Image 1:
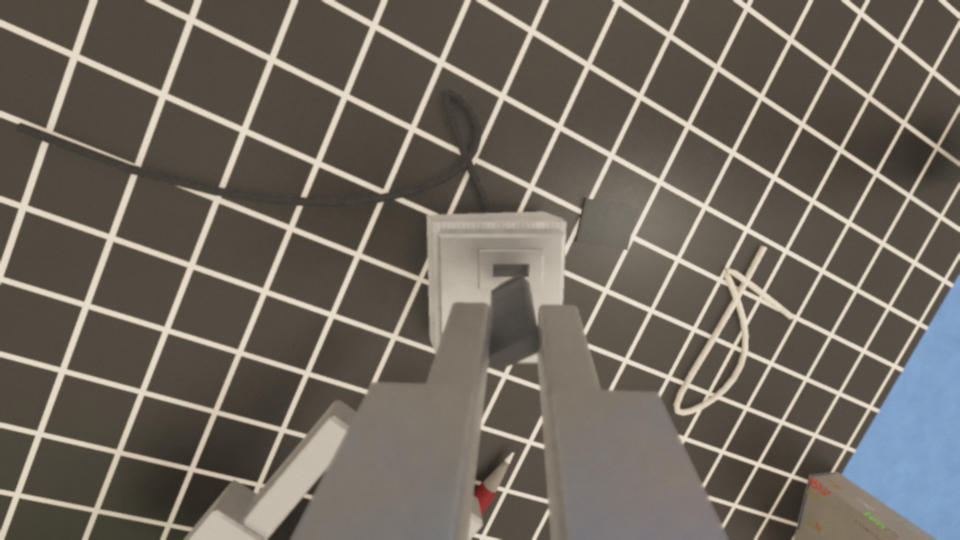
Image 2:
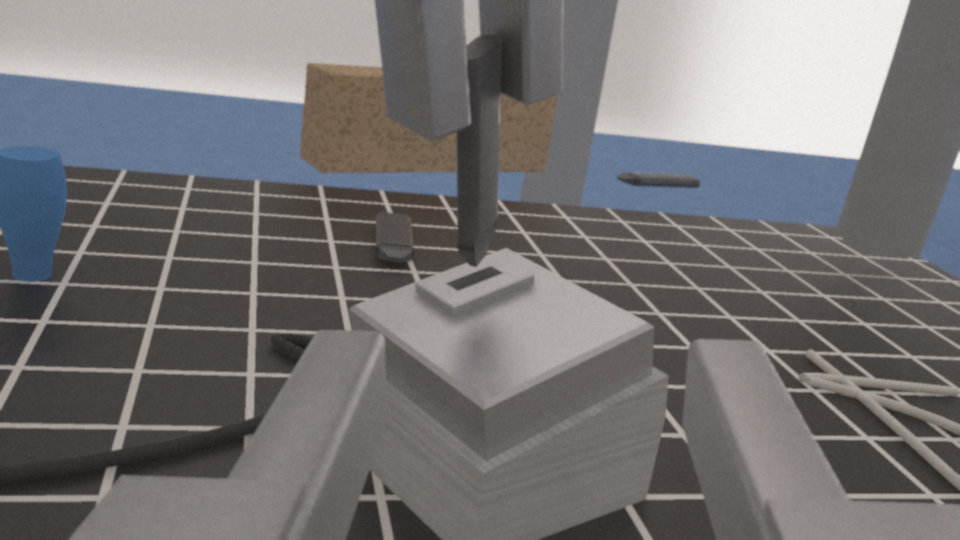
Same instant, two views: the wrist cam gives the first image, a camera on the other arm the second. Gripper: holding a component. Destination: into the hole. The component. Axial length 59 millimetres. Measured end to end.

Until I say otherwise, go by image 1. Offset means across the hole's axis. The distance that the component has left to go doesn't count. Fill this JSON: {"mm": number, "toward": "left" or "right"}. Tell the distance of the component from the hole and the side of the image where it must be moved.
{"mm": 1.0, "toward": "right"}

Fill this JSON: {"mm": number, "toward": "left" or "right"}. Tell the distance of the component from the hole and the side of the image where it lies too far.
{"mm": 1.0, "toward": "left"}

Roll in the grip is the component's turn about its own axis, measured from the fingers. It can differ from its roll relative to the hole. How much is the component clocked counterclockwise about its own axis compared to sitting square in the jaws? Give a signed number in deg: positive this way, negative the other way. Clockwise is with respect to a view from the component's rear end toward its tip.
29

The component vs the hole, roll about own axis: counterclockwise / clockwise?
Counterclockwise

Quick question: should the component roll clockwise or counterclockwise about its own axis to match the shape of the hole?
Clockwise

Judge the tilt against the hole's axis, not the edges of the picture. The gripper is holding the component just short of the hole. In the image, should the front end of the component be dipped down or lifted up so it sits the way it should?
down

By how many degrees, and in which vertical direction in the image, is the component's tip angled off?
7° up

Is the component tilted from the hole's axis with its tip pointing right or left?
Right

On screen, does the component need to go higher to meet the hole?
Yes
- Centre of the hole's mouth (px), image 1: (511, 270)
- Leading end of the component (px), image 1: (509, 281)
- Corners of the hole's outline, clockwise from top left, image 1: (492, 263), (529, 263), (529, 277), (492, 277)
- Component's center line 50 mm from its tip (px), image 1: (513, 339)
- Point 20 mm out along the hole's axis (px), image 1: (514, 282)
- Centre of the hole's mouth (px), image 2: (474, 278)
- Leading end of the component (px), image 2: (477, 260)
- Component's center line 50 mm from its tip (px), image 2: (478, 82)
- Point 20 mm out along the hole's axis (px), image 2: (471, 210)
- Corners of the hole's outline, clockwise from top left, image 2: (445, 283), (490, 265), (503, 273), (457, 291)
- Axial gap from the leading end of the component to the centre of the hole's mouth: 6.8 mm
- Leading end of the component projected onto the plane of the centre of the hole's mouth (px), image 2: (478, 283)
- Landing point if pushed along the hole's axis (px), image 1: (508, 277)
